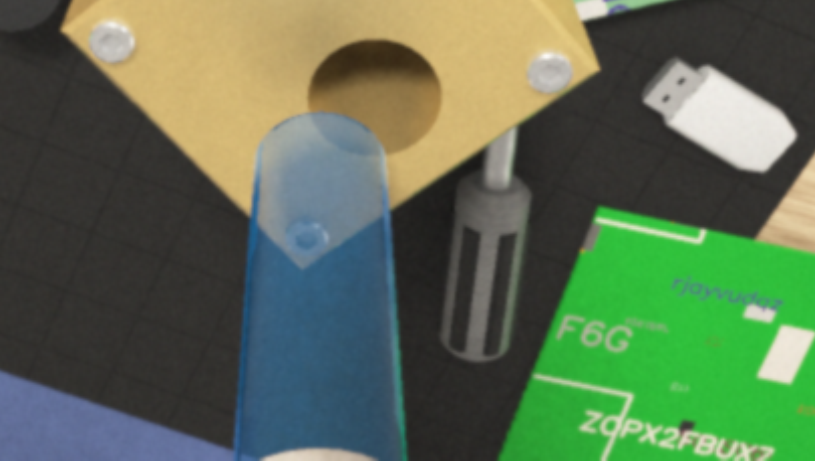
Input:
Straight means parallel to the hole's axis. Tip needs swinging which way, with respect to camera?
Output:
Away from the camera.

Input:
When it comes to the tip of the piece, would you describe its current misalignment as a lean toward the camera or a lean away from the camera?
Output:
Toward

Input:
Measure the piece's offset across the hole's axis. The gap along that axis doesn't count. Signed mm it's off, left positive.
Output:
7.9 mm

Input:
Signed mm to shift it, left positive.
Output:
-7.9 mm
